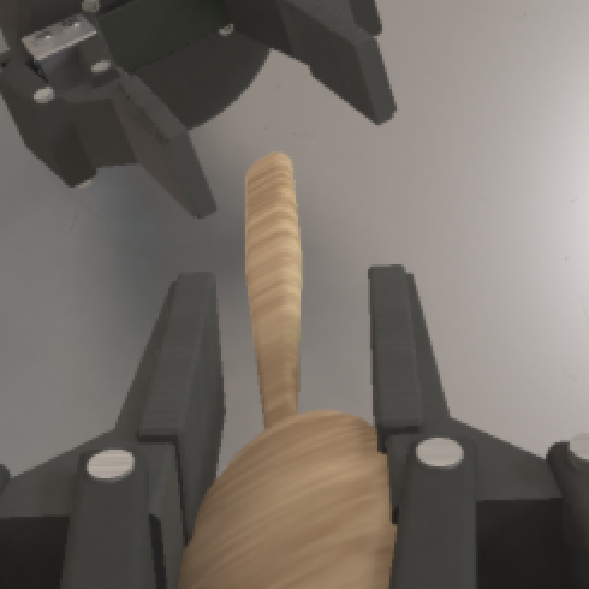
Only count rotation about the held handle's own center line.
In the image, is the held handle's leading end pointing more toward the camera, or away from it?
away

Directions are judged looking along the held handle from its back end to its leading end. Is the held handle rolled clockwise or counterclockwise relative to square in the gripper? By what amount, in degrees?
counterclockwise, 27 degrees
